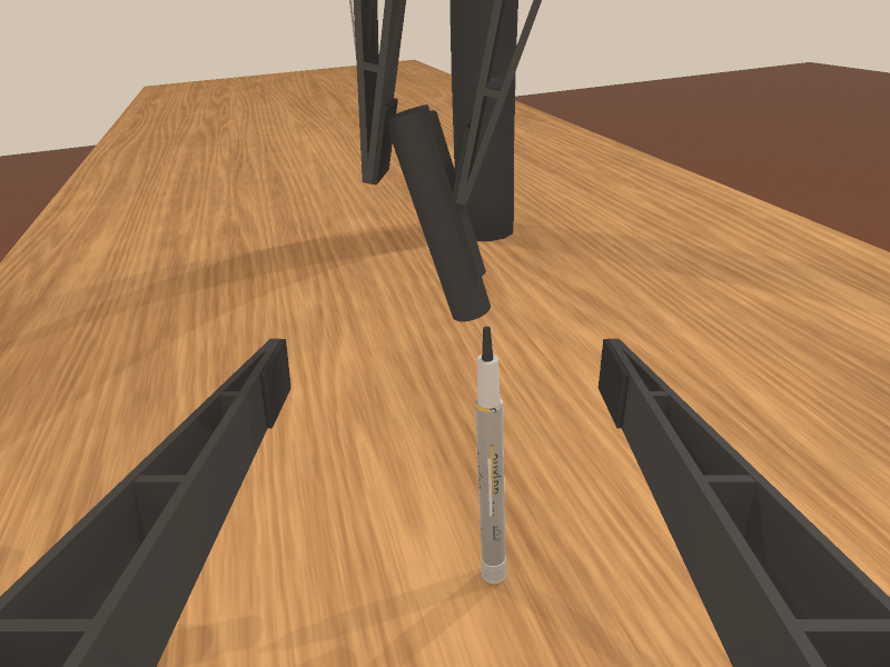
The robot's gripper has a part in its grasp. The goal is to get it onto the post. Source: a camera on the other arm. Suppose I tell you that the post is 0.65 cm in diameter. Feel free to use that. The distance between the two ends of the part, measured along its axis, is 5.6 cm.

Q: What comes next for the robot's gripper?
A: Swing the part's upper end 14.4 deg right and 2.6 deg closer to the camera, pivoting on its leading end. Shift the part 3.9 mm right and 6.7 mm closer to the camera. Then slide it straight on.
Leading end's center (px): (471, 312)
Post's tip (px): (486, 327)
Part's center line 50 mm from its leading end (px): (414, 136)
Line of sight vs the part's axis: 65.6 deg
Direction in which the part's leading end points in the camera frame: [0.30, 0.85, 0.43]
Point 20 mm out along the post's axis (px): (484, 260)
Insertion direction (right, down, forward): [0.06, 0.87, 0.49]
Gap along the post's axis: 1.5 mm
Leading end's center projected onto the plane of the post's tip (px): (472, 316)
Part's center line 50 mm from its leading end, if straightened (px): (464, 129)
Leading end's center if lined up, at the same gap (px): (486, 323)
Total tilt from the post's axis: 14.6 deg
